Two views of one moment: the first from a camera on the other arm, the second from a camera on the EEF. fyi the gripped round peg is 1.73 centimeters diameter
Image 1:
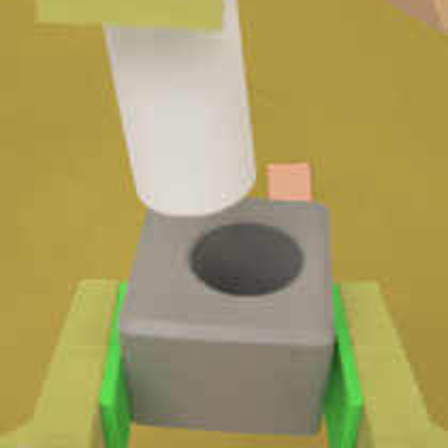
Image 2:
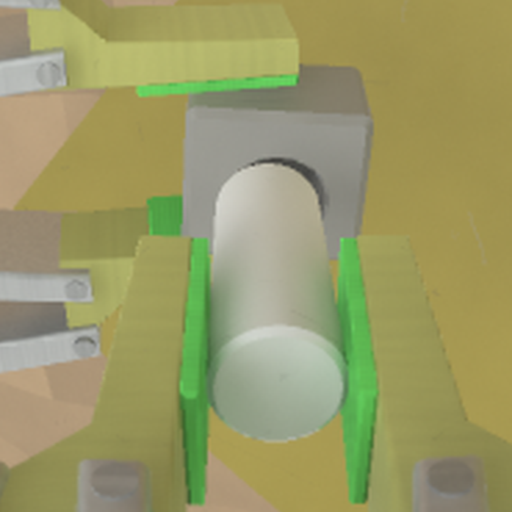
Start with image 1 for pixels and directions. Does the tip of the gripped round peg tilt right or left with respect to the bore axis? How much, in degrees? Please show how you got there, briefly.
Tip at [196, 184]
20 mm back along its center line: [176, 60]
If it were straight, that would be at [194, 60]
The difference has a component of 17.8 px left
At about 7.6 px/mm, that's 17.8 / 7.6 = 2.3 mm
Its rear end leans asin(2.3 / 20) = 7° that way, so its tip points right
Answer: Right, 7°
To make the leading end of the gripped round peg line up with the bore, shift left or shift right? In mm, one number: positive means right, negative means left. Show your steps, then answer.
Tip at [196, 184], bore at [246, 254]
Gap along the axis ≈ 15.0 mm
Pushed straight in, it lands at [198, 262]
Its miss has a component of 48.5 px left
Scale that way ≈ 6.39 px/mm
Offset = 48.5 / 6.39 = 7.6 mm
Answer: 7.6
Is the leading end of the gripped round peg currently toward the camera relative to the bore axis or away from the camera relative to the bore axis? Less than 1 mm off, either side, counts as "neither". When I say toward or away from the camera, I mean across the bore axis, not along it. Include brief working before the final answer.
Image 1: tip at [196, 184], bore at [246, 254]
Image 2: tip at [267, 209], bore at [276, 202]
Let g be the gap along the axis, d the offset away from image 1's camera, and s the offset to the right in image 1
s ≈ -7.6 mm
In image 1 it looks 9.9 mm out along the axis: 0.76 g + 0.65 d + 0.03 s = 9.9
In image 2 it looks -1.6 mm across the axis (right is positive): 1.0 d - 0.03 s = -1.6
Solving: g = 14.9 mm, d = -1.8 mm
Answer: Toward
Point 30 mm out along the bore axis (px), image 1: [251, 87]
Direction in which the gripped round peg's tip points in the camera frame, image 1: [0.10, 0.87, 0.48]
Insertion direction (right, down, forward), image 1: [-0.01, 0.87, 0.49]
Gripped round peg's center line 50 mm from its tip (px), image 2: [277, 374]
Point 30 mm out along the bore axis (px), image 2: [281, 297]
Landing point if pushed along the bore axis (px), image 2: [266, 166]
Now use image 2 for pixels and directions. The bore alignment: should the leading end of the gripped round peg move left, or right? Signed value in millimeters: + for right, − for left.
1.7
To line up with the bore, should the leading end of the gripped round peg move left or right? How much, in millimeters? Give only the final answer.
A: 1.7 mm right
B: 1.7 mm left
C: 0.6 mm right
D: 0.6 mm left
A
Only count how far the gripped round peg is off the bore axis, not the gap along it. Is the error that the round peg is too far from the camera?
No
